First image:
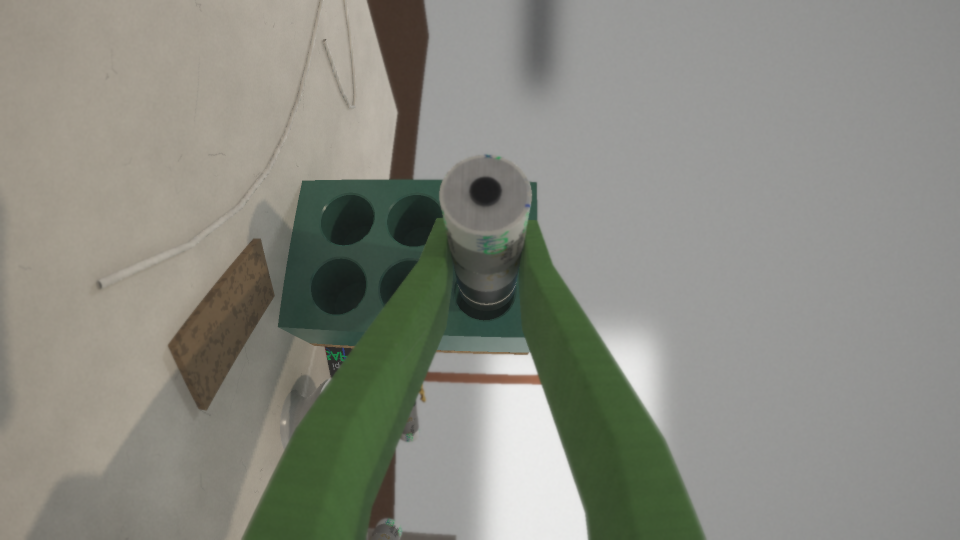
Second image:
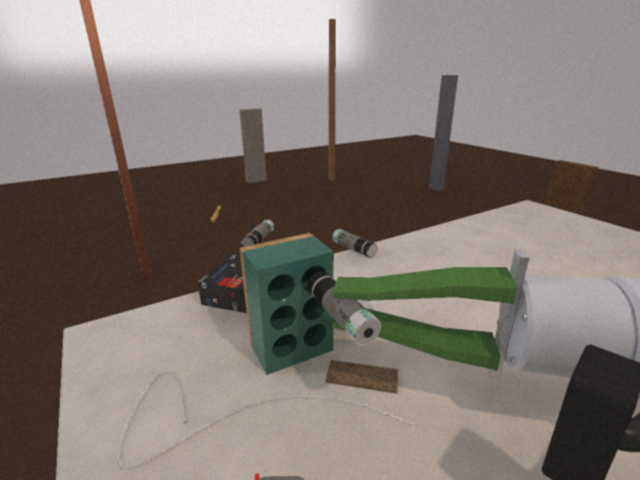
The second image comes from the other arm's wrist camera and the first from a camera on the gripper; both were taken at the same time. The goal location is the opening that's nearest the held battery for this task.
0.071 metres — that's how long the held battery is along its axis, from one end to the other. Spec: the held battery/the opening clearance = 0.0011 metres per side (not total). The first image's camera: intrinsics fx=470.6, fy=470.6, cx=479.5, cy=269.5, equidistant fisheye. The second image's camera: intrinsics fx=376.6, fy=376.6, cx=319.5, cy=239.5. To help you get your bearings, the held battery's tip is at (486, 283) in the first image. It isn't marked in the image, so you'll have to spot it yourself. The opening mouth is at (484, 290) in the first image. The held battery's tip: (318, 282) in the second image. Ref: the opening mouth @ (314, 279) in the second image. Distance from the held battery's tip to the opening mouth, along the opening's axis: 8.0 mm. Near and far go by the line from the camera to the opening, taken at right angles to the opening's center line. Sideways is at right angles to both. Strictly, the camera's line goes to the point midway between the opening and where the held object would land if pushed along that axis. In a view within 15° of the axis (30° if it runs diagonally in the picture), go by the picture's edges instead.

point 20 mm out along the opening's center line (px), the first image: (484, 273)
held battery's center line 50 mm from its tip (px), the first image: (486, 228)
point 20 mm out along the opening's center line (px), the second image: (326, 290)
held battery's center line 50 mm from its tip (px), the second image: (351, 315)
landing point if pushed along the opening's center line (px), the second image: (314, 278)
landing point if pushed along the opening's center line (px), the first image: (486, 289)
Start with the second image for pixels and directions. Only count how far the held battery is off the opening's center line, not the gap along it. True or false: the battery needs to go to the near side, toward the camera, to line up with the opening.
False
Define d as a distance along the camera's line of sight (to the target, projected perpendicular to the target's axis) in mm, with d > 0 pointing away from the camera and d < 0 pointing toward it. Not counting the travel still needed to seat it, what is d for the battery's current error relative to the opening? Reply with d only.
-0.9
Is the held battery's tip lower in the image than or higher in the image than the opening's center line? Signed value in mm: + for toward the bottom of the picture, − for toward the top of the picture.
-0.3
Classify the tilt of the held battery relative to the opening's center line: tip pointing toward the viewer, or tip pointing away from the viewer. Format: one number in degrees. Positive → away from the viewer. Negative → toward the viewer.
0
